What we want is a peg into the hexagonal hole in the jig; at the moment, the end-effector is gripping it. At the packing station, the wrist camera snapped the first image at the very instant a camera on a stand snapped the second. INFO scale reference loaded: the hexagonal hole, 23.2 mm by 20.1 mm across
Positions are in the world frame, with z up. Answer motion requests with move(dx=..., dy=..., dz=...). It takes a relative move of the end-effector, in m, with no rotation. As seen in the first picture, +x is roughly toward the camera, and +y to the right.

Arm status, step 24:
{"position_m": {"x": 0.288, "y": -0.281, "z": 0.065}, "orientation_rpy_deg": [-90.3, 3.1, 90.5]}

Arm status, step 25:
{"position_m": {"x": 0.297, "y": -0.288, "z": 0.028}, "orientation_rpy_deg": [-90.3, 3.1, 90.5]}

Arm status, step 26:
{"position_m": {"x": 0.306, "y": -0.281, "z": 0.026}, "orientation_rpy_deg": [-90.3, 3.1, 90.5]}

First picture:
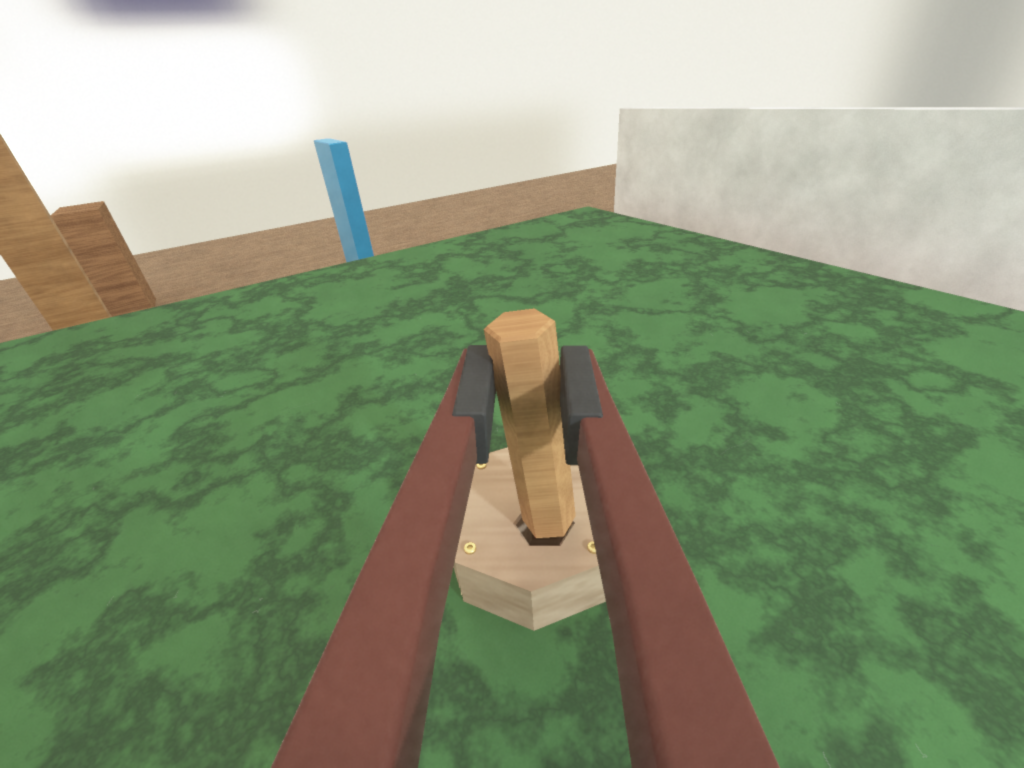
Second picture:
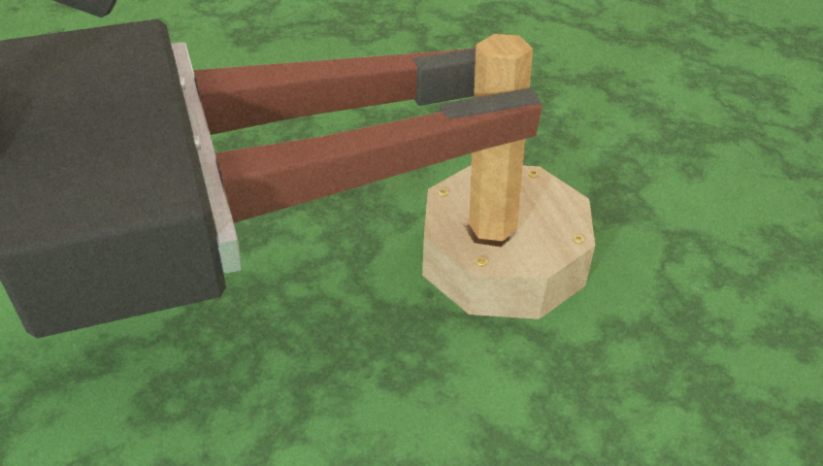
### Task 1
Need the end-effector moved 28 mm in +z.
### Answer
move(dx=0.000, dy=0.000, dz=0.028)

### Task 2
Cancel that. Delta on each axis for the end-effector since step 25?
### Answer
{"x": 0.009, "y": 0.007, "z": -0.002}

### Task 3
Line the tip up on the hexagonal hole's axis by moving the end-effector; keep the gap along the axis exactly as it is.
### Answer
move(dx=0.000, dy=-0.002, dz=0.000)
